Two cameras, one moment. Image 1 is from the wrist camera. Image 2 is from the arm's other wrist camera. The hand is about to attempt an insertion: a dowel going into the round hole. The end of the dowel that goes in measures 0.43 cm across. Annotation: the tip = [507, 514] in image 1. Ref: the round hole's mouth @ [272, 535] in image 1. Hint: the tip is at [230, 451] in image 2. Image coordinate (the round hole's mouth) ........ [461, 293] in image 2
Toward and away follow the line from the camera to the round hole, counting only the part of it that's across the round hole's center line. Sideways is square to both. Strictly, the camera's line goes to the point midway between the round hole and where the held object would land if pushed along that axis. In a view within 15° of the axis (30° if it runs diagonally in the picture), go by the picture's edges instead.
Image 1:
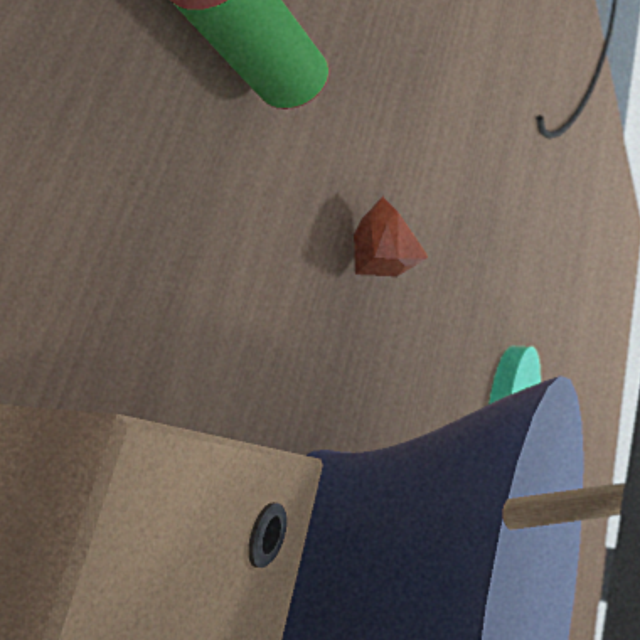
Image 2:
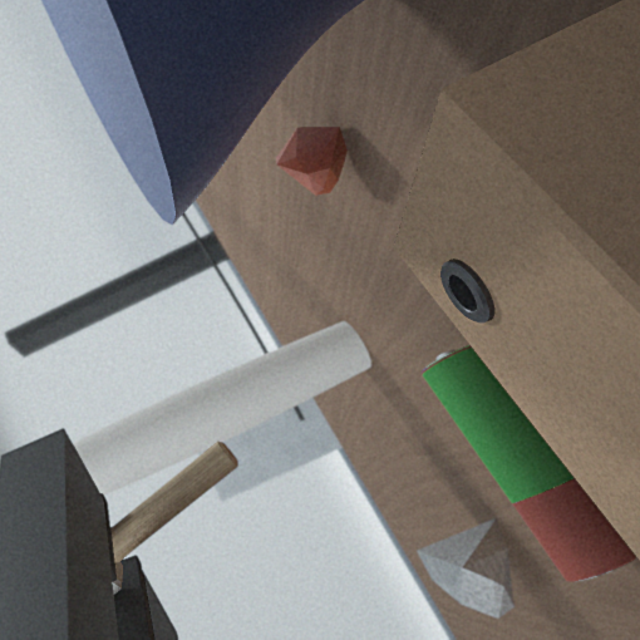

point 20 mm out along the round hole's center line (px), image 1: [401, 546]
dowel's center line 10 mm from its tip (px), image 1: [572, 505]
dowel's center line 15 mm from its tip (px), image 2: [148, 517]
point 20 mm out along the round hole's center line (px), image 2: [321, 358]
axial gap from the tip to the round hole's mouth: 36 mm
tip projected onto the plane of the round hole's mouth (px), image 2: [475, 339]
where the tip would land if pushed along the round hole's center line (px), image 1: [267, 493]

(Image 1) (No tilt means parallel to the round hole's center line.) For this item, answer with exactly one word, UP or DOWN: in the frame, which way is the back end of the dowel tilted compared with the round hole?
UP

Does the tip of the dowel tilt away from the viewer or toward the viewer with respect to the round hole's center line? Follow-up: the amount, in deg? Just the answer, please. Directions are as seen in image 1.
12 degrees away

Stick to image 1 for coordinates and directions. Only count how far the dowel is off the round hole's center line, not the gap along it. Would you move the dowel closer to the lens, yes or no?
No

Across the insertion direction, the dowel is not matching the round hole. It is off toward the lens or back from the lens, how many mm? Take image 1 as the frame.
Toward the lens, 5 mm.

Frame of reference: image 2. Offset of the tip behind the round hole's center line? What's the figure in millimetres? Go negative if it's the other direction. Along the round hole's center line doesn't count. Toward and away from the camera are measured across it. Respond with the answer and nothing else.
4

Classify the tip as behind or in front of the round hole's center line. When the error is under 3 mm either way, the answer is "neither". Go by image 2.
behind
